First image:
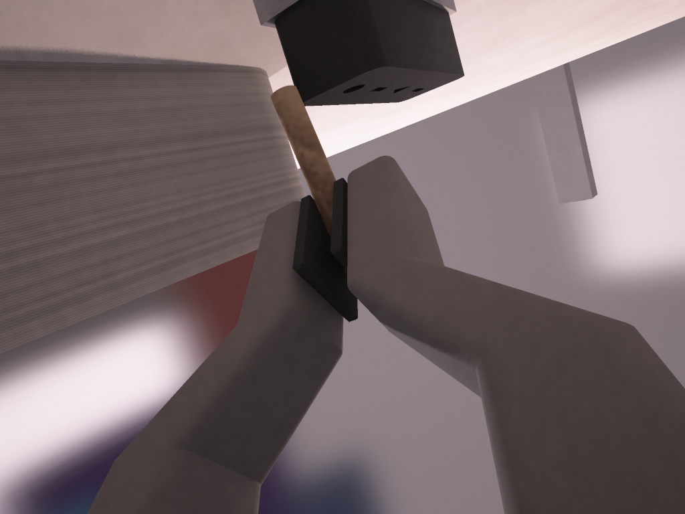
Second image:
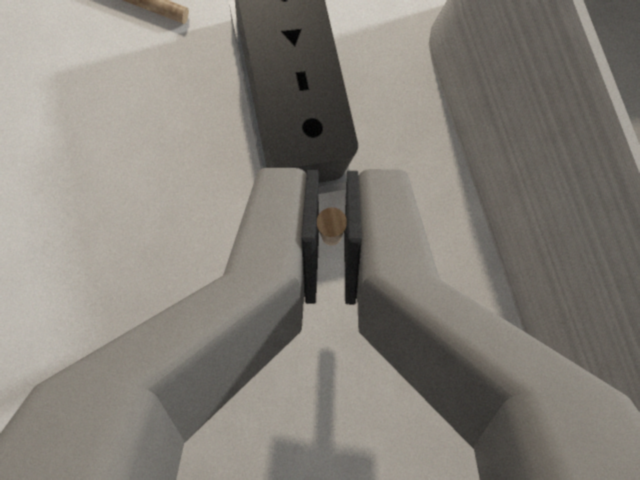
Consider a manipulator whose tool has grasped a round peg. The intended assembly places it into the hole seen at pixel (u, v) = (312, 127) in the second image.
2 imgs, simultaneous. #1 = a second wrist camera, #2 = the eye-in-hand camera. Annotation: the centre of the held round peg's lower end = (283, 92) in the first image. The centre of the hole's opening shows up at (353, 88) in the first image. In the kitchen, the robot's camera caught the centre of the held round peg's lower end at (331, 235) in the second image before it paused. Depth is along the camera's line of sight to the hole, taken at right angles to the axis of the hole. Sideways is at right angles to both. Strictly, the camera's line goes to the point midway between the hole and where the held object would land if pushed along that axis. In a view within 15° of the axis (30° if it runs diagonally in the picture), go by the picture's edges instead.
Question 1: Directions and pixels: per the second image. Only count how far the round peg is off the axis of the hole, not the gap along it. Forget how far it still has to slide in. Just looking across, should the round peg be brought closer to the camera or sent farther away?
farther away
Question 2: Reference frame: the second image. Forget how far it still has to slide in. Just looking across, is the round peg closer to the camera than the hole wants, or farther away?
closer
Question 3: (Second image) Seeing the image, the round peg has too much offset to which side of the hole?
The right
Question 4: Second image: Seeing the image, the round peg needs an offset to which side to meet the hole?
The left
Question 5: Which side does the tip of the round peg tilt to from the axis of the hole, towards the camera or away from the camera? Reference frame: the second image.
Away
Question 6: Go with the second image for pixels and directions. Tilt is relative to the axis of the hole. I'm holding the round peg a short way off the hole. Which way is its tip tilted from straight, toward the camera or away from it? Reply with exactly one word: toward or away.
away
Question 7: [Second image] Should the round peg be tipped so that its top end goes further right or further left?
right
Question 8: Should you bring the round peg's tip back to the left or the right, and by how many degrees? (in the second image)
The left, 6°
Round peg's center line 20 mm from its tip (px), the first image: (325, 191)
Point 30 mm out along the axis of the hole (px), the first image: (388, 207)
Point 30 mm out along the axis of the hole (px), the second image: (329, 66)
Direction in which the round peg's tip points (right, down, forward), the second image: [0.01, 0.05, 1.00]
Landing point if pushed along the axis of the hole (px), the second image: (330, 236)
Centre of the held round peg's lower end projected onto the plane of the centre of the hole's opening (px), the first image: (281, 84)
